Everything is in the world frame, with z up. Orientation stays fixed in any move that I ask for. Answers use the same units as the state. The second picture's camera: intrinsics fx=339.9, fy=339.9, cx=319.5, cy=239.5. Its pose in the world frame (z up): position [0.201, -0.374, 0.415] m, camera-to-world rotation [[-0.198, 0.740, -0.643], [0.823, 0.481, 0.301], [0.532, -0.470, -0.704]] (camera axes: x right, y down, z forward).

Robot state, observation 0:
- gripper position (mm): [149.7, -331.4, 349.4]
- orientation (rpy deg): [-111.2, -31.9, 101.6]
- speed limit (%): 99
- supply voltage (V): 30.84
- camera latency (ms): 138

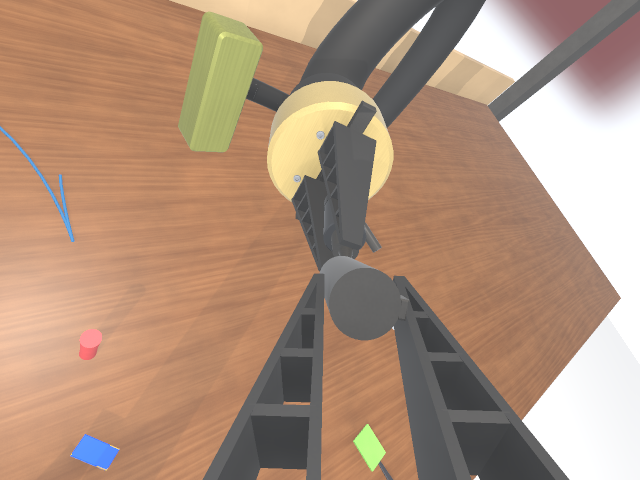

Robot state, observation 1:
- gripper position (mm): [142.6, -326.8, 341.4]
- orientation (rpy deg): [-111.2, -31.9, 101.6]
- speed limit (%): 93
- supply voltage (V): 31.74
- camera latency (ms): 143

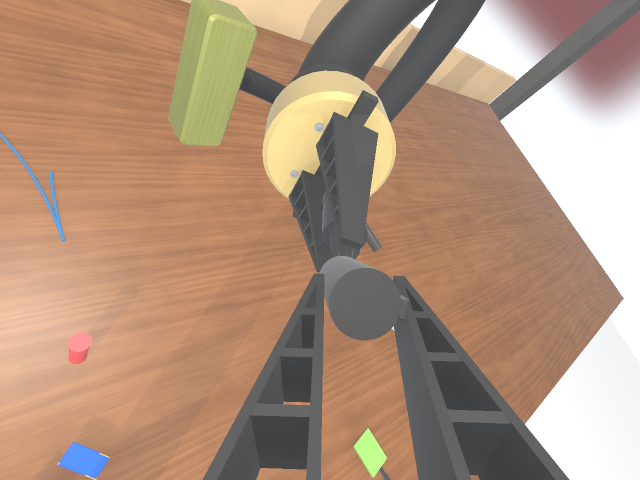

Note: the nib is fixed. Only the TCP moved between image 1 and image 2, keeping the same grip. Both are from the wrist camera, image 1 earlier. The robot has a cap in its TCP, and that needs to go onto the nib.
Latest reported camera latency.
143 ms

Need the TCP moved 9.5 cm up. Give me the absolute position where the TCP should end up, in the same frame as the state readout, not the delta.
[142.6, -326.8, 436.4]
